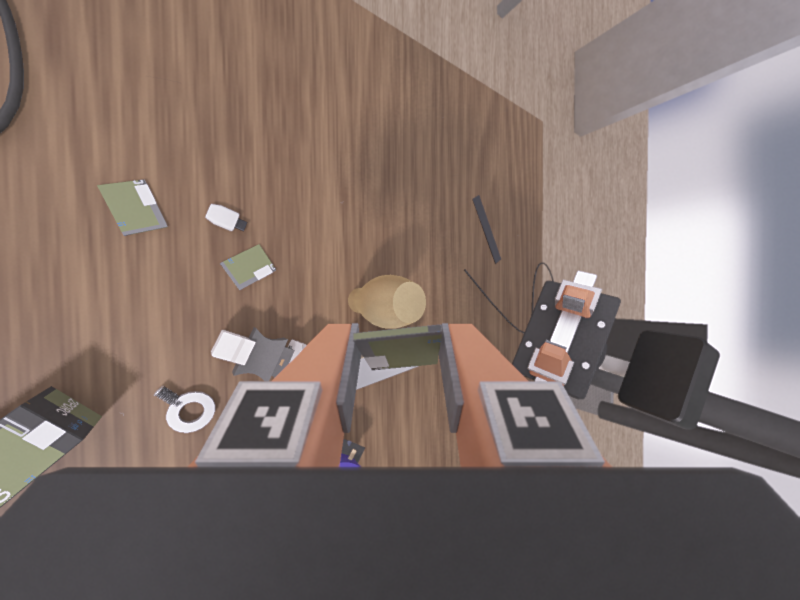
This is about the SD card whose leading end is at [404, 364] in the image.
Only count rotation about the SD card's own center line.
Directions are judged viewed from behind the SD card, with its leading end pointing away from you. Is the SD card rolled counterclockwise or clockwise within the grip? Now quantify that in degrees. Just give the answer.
counterclockwise, 4 degrees

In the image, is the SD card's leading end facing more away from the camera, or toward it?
away

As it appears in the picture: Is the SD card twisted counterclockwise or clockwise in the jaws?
counterclockwise
